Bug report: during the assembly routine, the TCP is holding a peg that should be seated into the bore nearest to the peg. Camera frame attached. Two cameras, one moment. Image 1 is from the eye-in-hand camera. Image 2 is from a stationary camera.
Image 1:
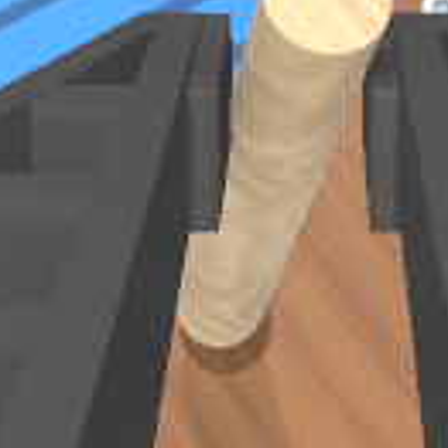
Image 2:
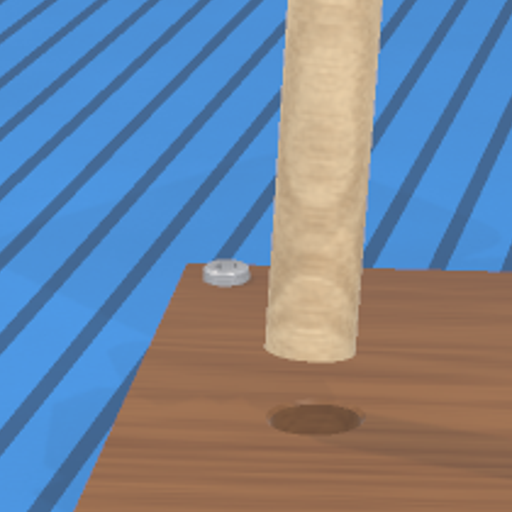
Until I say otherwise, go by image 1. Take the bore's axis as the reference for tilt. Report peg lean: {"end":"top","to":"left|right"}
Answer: {"end":"top","to":"right"}
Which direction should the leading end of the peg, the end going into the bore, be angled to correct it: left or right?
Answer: right
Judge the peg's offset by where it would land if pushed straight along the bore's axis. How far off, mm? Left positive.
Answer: 0.7 mm
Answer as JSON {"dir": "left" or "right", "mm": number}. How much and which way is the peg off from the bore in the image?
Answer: {"dir": "left", "mm": 0.7}
